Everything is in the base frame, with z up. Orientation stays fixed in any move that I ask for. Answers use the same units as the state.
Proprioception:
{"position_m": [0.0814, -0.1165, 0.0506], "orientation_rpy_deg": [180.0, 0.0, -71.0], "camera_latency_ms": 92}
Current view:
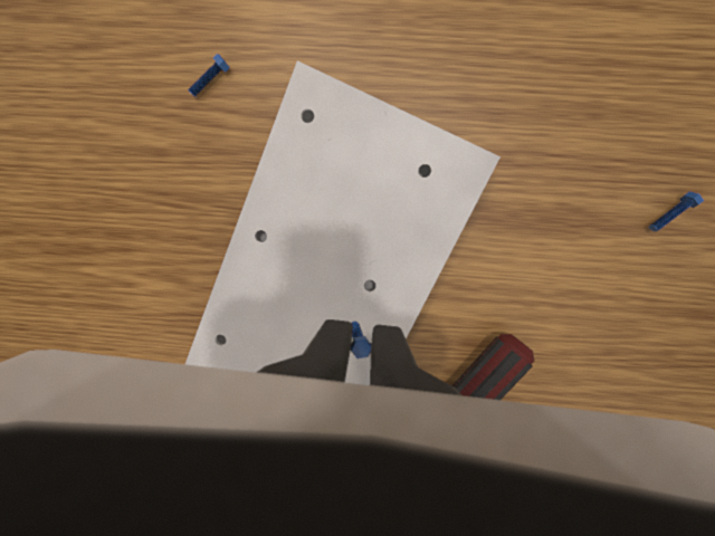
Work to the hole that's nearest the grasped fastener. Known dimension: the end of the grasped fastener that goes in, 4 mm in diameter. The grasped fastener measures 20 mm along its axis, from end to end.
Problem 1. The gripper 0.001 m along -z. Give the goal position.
[0.0814, -0.1165, 0.0496]
